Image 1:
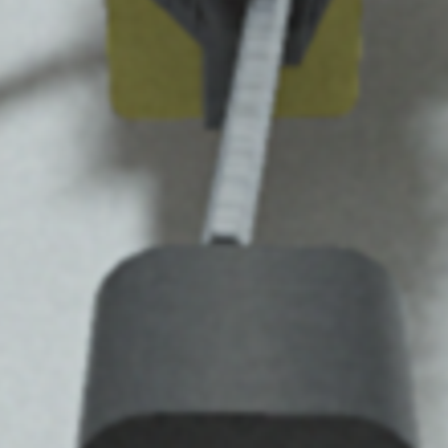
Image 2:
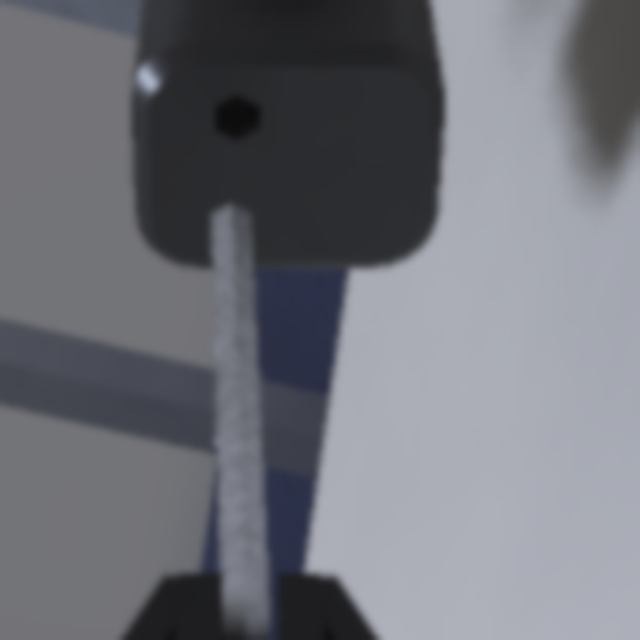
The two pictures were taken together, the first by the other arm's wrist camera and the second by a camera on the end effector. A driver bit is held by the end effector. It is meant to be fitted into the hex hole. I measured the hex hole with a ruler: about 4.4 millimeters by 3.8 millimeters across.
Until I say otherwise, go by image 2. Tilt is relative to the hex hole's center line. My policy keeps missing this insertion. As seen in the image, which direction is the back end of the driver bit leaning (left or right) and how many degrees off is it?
Right, 2 degrees
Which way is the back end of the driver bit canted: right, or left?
It's canted right.
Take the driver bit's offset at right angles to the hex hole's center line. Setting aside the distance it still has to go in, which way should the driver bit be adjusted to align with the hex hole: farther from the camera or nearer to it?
Nearer
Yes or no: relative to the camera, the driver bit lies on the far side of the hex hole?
Yes
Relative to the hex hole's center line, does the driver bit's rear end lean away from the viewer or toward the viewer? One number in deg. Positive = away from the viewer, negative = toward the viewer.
4
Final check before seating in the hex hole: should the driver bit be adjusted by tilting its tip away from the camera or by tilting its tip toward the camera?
It should be adjusted by tilting its tip 4° away from the camera.
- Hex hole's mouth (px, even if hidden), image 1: (181, 345)
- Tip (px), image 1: (224, 250)
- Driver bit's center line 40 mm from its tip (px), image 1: (264, 29)
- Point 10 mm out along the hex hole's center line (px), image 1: (185, 269)
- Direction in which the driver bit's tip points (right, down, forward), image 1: [-0.08, 0.63, -0.77]
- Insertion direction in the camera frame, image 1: [-0.01, 0.65, -0.76]
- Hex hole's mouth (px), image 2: (237, 118)
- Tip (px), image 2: (231, 221)
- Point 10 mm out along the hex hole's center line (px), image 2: (236, 178)
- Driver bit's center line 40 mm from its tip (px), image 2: (243, 576)
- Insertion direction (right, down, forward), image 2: [0.01, -0.67, 0.75]
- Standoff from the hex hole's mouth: 11.9 mm
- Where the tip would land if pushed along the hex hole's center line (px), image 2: (232, 148)
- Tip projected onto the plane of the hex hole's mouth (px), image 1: (221, 341)
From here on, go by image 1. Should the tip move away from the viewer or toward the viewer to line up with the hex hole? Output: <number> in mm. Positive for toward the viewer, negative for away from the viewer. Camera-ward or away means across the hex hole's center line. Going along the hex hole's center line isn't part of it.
-0.5
